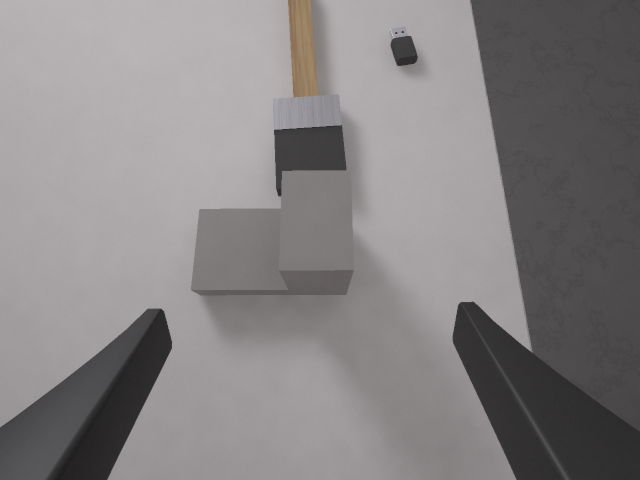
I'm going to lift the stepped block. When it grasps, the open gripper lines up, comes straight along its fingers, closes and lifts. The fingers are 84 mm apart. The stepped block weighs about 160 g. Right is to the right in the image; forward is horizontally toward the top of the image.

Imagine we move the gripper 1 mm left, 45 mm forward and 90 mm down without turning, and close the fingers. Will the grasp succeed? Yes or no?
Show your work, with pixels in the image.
Open fingertips: (241, 258) and (391, 255)
Their height above the table: 36 mm
Way in: clear.
The fingers overlap it by 29 mm from their tips.
Width at the pads: 34 mm
Once gripped, the pads press on it head-on.
Weight: about 160 g
Center of mass: (293, 243)
The pads can hold that.
Answer: Yes

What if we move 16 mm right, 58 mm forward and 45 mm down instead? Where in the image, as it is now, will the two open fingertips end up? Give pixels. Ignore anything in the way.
(257, 204) and (442, 200)
